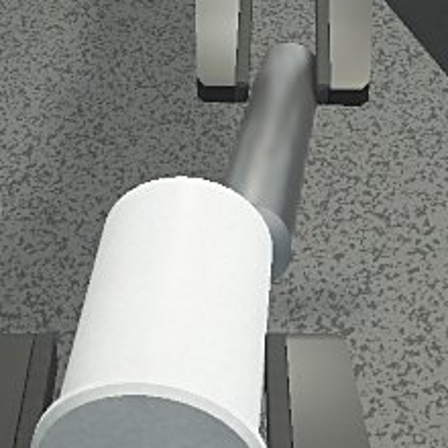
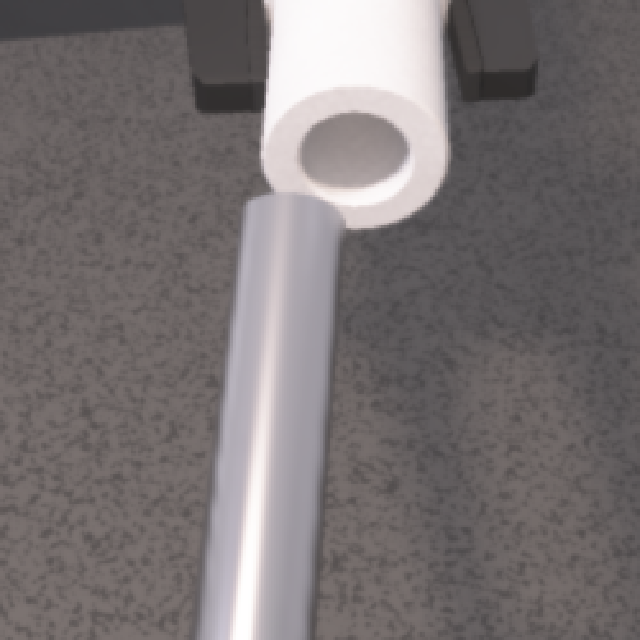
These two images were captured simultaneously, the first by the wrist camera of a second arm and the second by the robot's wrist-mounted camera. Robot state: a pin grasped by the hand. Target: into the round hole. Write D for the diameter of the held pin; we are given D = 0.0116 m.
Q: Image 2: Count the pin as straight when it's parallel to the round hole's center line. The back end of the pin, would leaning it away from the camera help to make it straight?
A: No

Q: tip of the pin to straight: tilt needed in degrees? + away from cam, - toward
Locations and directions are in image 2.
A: +16.1°

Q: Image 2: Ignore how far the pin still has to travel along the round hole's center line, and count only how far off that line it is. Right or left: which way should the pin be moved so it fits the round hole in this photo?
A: right

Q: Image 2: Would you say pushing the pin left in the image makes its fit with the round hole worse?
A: Yes

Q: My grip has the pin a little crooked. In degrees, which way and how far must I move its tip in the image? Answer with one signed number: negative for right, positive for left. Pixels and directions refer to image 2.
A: 2.1°

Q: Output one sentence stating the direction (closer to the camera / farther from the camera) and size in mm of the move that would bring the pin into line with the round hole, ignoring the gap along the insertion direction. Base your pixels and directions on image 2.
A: Move it 5 mm closer to the camera.

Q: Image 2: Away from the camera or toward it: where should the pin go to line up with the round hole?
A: Toward it
